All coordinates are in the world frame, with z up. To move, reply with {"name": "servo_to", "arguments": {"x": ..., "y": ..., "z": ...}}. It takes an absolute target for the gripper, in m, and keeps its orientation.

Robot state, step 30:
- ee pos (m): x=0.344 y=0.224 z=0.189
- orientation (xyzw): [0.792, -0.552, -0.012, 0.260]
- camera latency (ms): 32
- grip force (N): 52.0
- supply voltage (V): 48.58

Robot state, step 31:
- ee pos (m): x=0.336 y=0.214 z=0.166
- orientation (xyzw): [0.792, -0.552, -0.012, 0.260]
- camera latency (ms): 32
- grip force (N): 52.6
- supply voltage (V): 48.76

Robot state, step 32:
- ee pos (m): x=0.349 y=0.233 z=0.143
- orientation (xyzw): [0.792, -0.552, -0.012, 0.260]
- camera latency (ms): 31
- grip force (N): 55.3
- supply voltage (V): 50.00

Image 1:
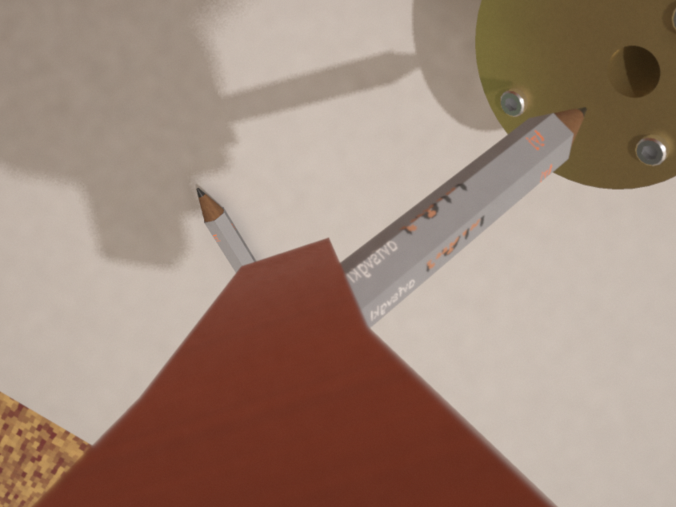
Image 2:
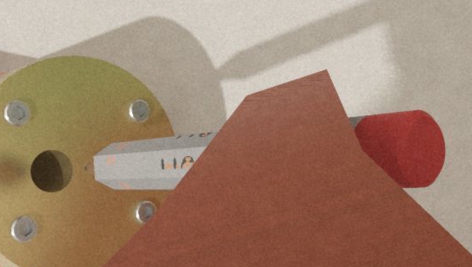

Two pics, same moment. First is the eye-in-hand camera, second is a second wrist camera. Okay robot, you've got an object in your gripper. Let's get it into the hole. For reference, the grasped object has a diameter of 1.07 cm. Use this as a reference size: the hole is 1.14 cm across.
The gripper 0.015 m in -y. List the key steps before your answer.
Now at x=0.349 y=0.233 z=0.143
Move by x=0.000 y=-0.015 z=0.000
x: 0.349 + 0.000 = 0.349
y: 0.233 - 0.015 = 0.218
z: 0.143 + 0.000 = 0.143
So: {"name": "servo_to", "arguments": {"x": 0.349, "y": 0.218, "z": 0.143}}

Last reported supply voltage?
50.00 V
